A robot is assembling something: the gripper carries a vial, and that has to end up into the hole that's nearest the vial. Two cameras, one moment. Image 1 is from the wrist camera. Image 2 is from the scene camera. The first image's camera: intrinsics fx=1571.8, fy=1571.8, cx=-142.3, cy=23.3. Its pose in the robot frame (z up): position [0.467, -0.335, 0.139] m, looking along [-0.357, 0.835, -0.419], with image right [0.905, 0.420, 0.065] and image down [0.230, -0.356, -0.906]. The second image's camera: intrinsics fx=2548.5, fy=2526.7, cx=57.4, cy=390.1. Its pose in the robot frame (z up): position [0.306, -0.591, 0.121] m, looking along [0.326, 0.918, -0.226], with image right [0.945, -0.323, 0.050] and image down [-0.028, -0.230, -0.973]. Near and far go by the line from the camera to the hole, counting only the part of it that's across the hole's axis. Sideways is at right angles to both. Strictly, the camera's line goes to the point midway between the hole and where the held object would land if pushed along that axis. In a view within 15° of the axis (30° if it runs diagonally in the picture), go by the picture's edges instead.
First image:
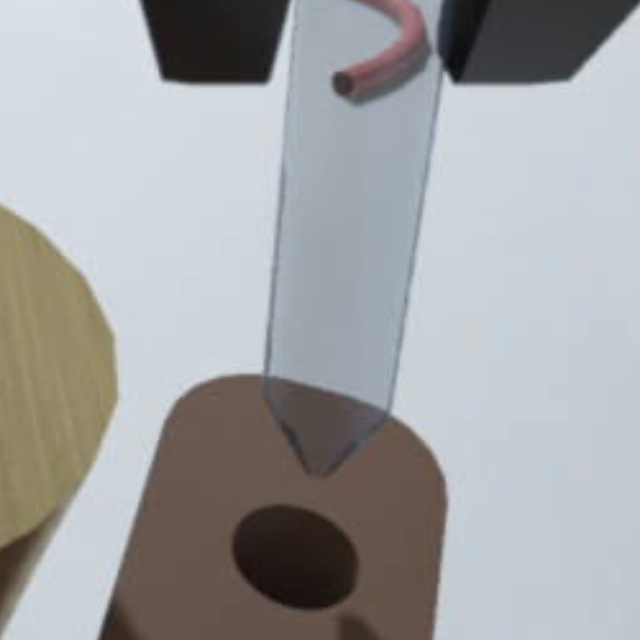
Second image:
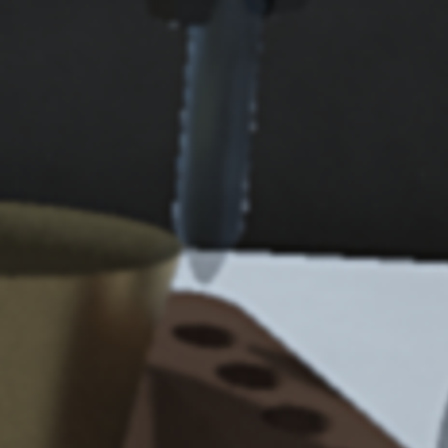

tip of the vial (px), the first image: (317, 466)
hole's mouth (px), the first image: (295, 555)
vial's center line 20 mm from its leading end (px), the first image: (336, 306)
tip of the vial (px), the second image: (203, 281)
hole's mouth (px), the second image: (205, 336)
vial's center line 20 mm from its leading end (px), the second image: (213, 167)
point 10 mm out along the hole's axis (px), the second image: (214, 279)
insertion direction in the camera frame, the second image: [-0.12, 0.92, 0.38]
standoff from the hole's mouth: 8.2 mm
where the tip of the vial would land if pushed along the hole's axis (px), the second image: (196, 327)
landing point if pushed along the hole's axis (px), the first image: (303, 524)
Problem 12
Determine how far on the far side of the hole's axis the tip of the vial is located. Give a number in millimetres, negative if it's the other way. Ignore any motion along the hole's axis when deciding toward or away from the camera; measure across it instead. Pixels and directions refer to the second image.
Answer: +3.4
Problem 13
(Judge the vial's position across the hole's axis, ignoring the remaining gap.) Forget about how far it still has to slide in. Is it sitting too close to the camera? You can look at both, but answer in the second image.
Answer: No
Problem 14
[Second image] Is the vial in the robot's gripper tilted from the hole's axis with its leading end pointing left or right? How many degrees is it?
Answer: 3° right
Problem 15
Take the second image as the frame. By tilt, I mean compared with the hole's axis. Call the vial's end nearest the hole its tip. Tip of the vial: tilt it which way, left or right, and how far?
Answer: 3° to the left
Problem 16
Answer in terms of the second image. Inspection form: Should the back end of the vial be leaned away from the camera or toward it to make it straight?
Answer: The back end should be leaned 4° away from the camera.
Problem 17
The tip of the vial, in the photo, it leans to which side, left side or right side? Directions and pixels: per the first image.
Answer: right
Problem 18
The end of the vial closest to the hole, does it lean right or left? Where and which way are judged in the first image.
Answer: It leans right.
